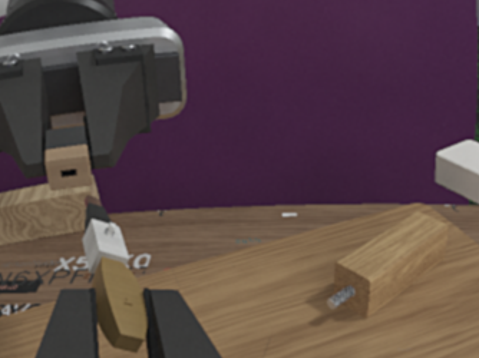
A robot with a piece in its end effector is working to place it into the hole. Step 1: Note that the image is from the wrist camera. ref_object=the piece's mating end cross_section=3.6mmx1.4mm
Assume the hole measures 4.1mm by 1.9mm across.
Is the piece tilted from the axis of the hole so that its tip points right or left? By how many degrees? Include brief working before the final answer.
Tip at (91, 197)
50 mm back along its center line: (124, 327)
If it were straight, that would be at (106, 324)
The difference has a component of 18.3 px right
At about 5.65 px/mm, that's 18.3 / 5.65 = 3.2 mm
Its tail end leans asin(3.2 / 50) = 4° that way, so its tip points left
Final answer: left, 4°

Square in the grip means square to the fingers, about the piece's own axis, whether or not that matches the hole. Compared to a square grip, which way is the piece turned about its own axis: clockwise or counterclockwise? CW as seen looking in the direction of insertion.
clockwise

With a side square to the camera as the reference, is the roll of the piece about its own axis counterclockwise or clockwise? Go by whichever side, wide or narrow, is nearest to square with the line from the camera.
clockwise

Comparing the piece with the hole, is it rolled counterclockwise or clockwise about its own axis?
clockwise

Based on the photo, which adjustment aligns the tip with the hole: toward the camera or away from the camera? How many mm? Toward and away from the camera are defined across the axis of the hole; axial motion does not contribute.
toward, 4.1 mm

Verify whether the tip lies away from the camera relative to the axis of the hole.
yes
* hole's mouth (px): (68, 173)
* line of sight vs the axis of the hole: 24°
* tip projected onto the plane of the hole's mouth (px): (89, 185)
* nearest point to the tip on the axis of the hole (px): (69, 184)
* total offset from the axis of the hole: 6.4 mm
